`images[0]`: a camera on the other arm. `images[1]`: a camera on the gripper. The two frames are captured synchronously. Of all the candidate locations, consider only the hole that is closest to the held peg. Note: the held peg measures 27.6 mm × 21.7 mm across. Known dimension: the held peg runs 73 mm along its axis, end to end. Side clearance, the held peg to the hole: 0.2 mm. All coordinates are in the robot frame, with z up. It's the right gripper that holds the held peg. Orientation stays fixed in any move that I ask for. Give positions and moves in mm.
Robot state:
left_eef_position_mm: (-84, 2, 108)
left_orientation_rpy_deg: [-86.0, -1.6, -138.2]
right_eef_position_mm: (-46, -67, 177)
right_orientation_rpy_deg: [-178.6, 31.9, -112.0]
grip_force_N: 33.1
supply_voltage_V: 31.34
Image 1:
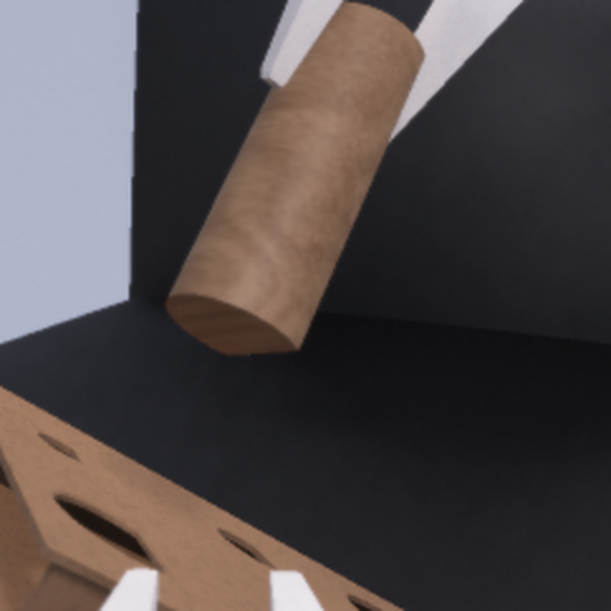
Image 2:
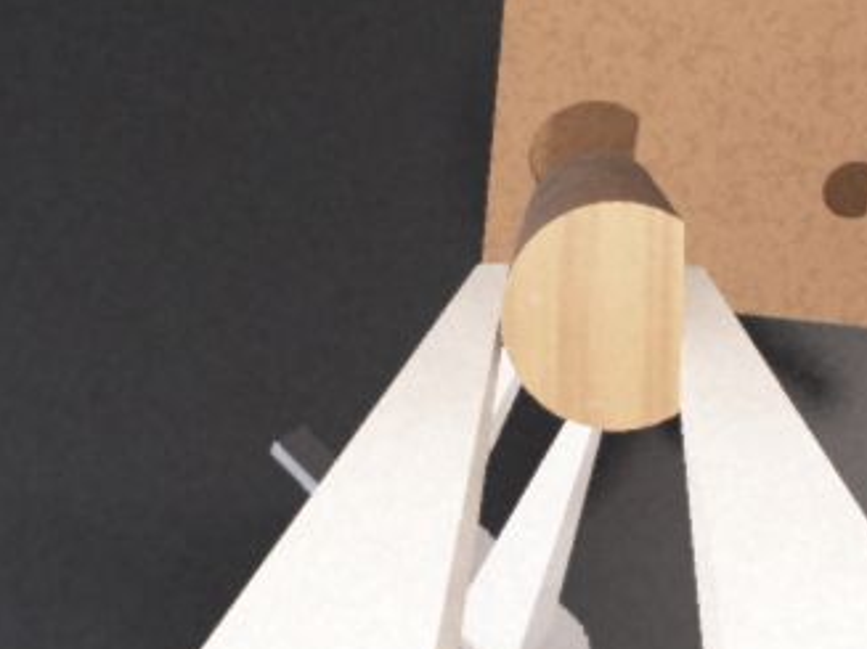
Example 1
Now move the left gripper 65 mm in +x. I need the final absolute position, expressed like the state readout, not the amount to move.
(-19, 2, 108)

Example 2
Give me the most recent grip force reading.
33.1 N
